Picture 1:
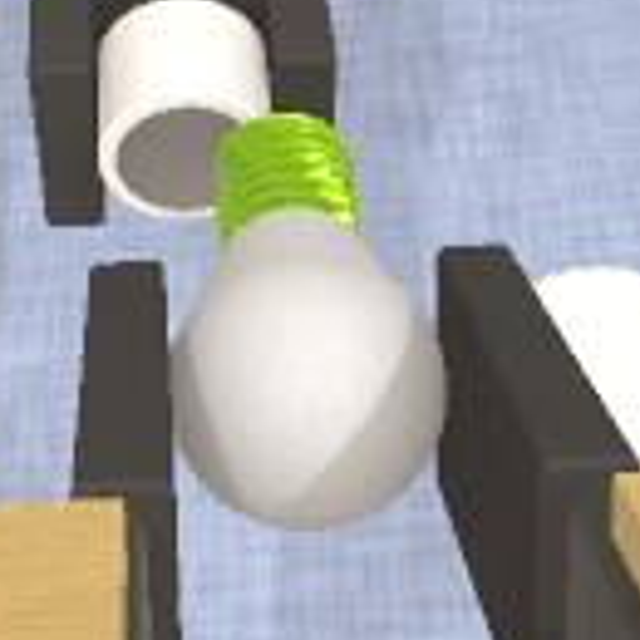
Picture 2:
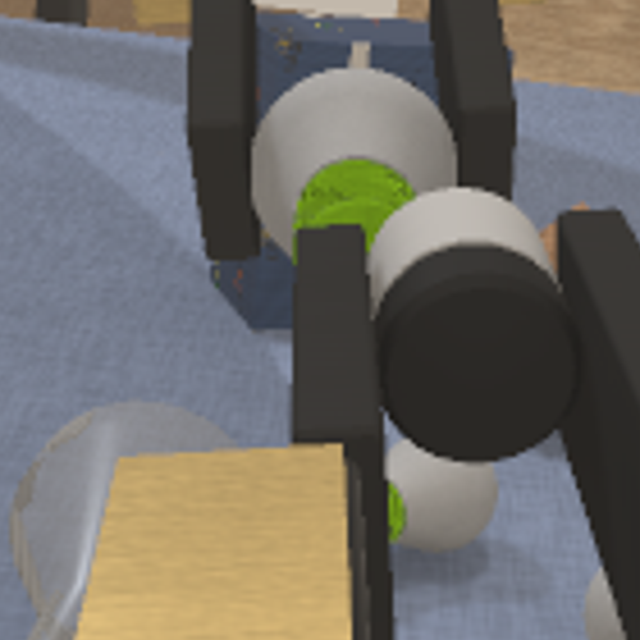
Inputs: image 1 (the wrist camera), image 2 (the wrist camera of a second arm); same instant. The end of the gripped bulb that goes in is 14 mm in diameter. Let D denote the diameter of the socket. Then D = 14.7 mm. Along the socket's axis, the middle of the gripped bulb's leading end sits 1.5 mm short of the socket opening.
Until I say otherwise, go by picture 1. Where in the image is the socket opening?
(187, 160)
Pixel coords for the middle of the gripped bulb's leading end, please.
(281, 159)
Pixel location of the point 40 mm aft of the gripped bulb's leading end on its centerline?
(316, 485)
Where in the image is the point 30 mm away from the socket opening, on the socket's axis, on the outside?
(200, 391)
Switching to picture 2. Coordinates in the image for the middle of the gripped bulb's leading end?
(360, 262)
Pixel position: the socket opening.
(456, 272)
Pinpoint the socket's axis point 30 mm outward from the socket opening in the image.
(433, 179)
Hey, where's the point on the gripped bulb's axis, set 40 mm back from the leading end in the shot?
(352, 147)
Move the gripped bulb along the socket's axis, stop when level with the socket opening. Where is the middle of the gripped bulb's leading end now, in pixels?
(361, 268)
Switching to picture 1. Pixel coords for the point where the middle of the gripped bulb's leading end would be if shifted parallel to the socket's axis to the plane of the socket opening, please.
(280, 148)
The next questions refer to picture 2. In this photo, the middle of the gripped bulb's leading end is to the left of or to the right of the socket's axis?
left
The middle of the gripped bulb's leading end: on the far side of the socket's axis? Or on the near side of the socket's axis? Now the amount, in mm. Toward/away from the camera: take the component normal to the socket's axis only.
near side, 2.1 mm
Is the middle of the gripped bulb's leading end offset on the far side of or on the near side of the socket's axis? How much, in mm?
near side, 2.1 mm
